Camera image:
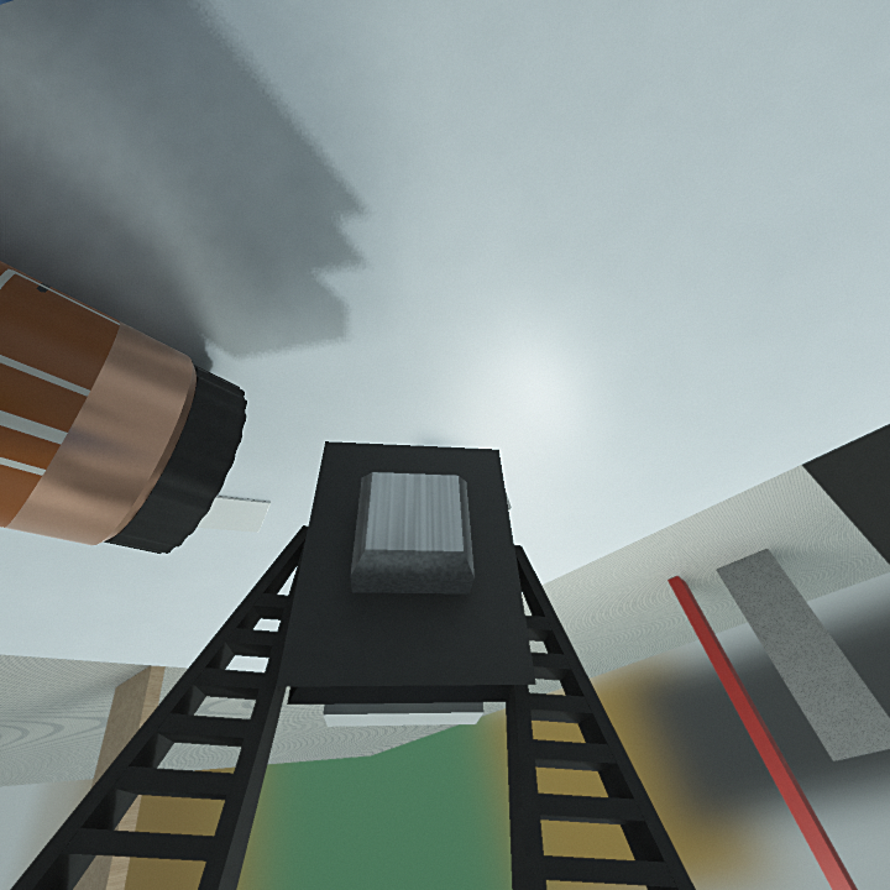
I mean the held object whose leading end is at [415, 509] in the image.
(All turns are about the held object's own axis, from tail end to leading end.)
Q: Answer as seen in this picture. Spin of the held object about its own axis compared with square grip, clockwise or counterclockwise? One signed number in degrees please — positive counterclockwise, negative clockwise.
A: 4
